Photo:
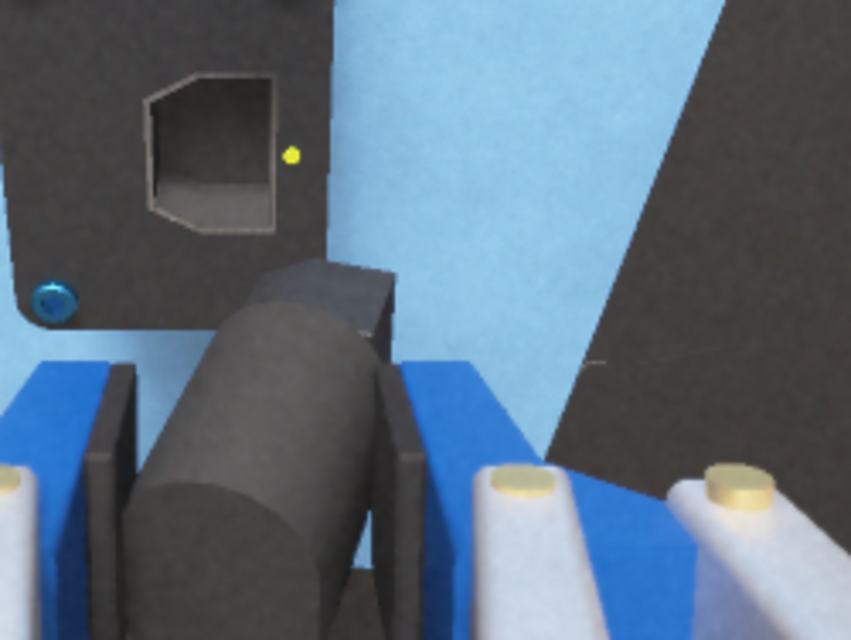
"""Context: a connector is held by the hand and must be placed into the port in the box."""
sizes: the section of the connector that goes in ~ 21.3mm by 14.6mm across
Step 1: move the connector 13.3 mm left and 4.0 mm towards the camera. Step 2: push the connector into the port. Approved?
Not yet. Tilt the connector's tail end 17 degrees right, pivoting on its tip. Then make that move, and slide it straight in.
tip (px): [325, 341]
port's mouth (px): [211, 155]
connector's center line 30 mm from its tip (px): [242, 536]
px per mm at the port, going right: 7.7
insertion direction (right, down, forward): [0.00, -0.48, 0.88]
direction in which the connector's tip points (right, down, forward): [0.29, -0.46, 0.84]
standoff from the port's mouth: 34.4 mm
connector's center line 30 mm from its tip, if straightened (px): [341, 548]
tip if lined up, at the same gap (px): [202, 312]
